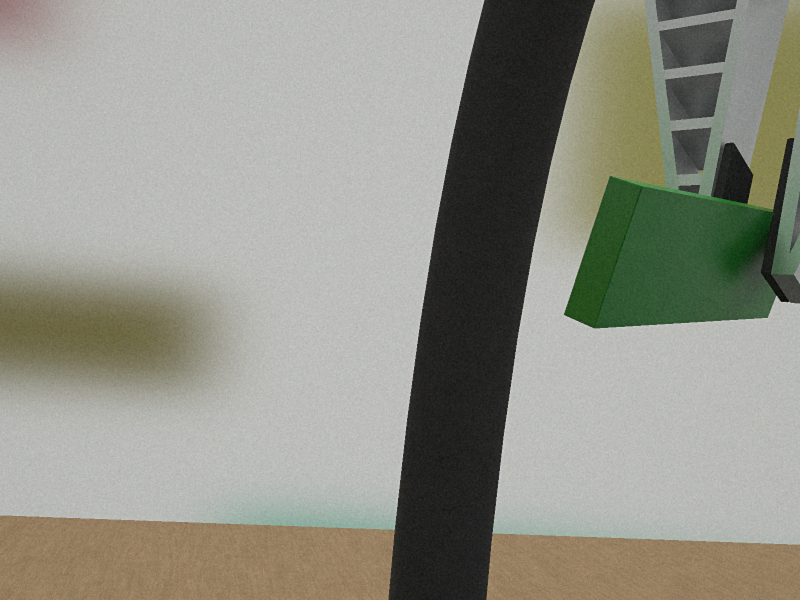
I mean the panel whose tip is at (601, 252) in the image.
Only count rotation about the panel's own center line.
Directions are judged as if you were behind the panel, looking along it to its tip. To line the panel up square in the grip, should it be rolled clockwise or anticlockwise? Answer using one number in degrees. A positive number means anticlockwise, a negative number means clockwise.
-18.7
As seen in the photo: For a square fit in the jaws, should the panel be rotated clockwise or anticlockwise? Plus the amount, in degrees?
18.7 degrees anticlockwise
